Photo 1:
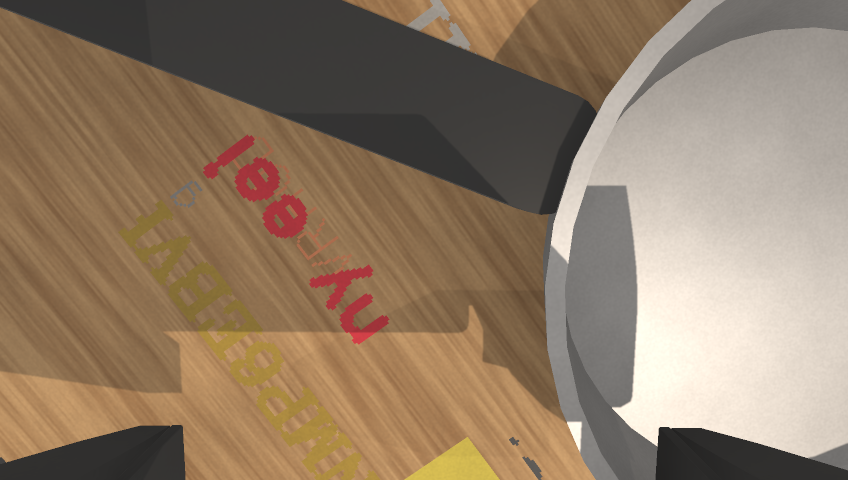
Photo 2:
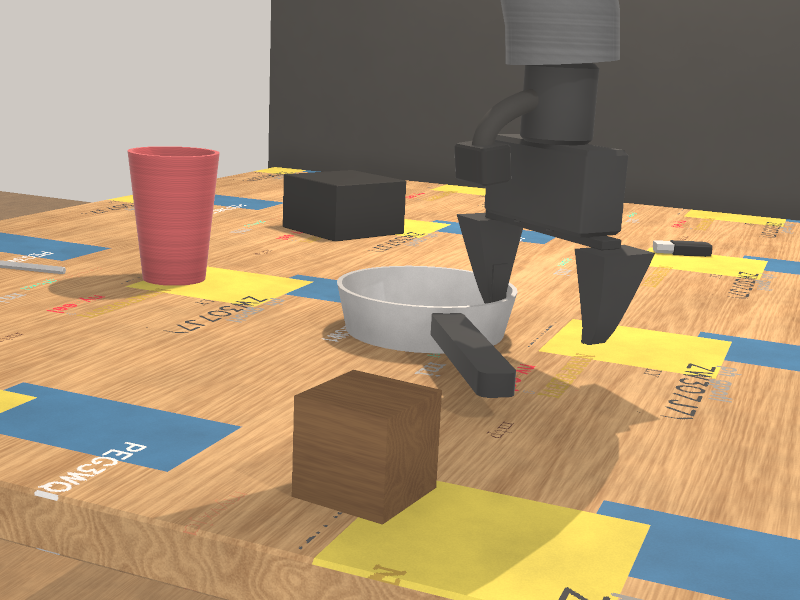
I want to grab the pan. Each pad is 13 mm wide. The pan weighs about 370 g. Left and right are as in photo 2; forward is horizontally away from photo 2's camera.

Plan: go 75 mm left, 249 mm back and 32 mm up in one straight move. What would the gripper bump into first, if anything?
The pan
